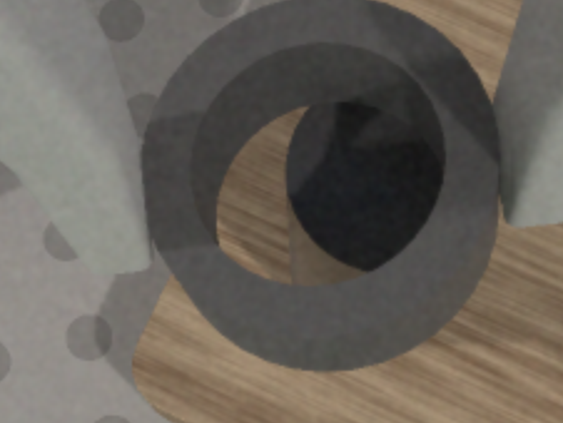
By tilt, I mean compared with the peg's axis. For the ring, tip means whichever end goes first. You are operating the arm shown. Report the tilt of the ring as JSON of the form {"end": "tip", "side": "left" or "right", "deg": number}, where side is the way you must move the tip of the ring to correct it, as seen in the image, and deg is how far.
{"end": "tip", "side": "left", "deg": 8}
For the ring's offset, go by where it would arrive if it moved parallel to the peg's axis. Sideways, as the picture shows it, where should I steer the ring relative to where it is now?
Further right
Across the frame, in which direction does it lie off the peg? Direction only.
left
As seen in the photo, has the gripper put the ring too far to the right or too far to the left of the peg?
It has put it too far to the left.
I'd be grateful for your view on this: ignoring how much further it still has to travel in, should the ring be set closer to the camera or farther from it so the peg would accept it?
farther
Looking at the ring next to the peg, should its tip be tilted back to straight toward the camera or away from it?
Its tip should be tilted back away from the camera.
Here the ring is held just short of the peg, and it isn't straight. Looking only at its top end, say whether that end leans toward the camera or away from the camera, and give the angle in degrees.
Away from the camera, 4°
